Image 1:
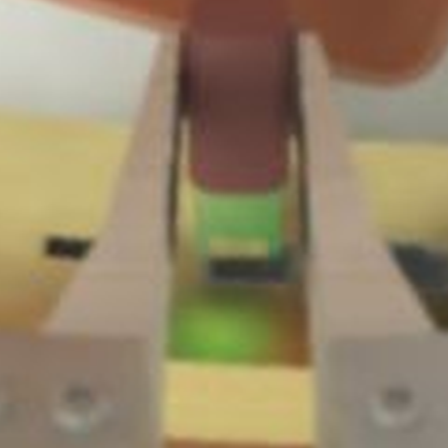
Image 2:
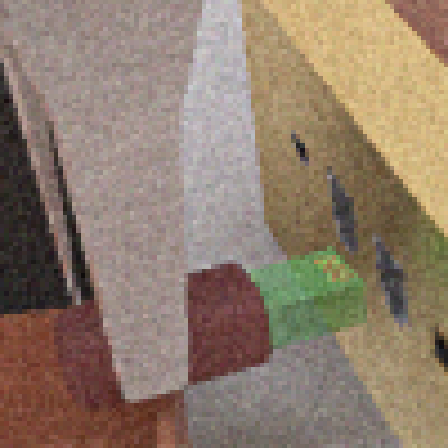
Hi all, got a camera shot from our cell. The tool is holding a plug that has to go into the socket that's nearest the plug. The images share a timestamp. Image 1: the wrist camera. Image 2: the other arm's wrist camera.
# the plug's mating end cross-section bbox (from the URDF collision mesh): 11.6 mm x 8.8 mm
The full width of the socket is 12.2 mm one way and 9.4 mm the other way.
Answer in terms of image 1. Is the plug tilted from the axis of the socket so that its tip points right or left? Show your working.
Tip at (238,241)
30 mm back along its center line: (238,83)
If it were straight, that would be at (263,84)
The difference has a component of 24.7 px left
At about 7.6 px/mm, that's 24.7 / 7.6 = 3.2 mm
Its rear end leans asin(3.2 / 30) = 6° that way, so its tip points right
So: Right

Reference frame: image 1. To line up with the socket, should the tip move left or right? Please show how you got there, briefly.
Tip at (238,241), socket at (251,264)
Gap along the axis ≈ 7.0 mm
Pushed straight in, it lands at (233,272)
Its miss has a component of 16.2 px left
Scale that way ≈ 6.74 px/mm
Offset = 16.2 / 6.74 = 2.4 mm
So: Right
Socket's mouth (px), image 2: (391,278)
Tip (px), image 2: (350,284)
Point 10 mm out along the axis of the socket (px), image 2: (326,292)
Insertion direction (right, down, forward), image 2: [0.91, -0.22, 0.34]
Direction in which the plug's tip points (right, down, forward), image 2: [0.86, -0.27, 0.42]
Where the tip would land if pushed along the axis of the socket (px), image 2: (396,274)

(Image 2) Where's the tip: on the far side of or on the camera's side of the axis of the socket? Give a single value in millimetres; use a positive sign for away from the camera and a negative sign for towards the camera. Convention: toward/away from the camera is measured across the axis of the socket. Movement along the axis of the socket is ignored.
-3.3

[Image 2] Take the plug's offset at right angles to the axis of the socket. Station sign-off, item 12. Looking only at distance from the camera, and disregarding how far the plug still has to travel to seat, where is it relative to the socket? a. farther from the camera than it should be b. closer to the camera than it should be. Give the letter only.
b
